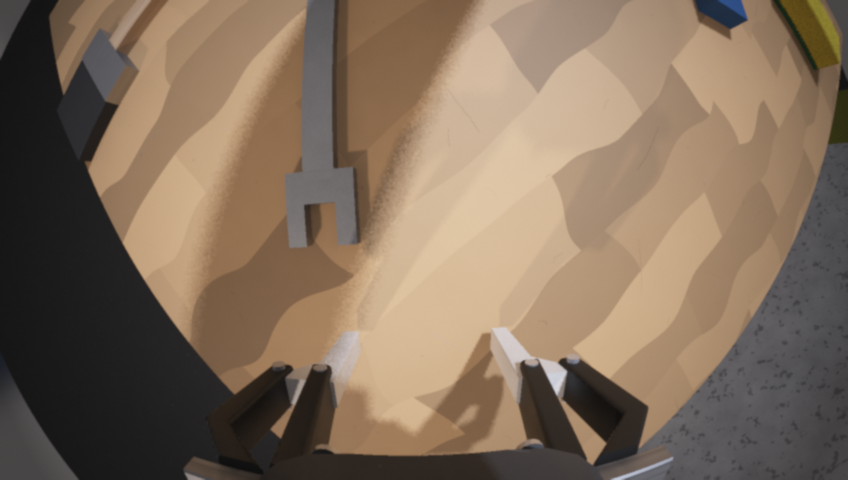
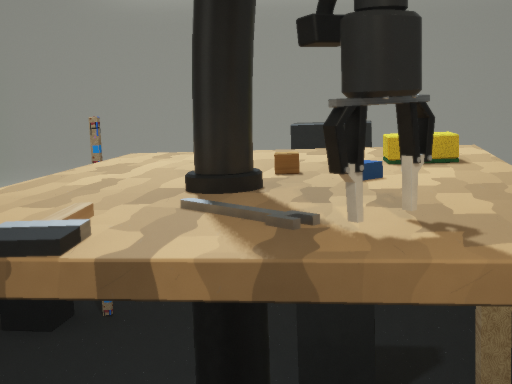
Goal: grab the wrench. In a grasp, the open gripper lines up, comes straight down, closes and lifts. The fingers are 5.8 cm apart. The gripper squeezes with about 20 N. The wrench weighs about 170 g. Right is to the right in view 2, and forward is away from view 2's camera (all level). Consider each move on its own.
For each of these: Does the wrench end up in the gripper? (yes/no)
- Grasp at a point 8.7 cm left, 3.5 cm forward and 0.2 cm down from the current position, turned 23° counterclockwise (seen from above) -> no
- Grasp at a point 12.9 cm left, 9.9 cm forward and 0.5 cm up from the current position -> no
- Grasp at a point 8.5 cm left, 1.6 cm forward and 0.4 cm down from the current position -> yes
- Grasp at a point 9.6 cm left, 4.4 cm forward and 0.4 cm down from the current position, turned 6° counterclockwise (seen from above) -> yes
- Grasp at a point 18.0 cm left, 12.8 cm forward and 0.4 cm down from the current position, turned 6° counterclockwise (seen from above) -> no
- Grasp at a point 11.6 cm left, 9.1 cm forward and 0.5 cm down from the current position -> yes
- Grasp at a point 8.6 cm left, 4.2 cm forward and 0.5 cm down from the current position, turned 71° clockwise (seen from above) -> no
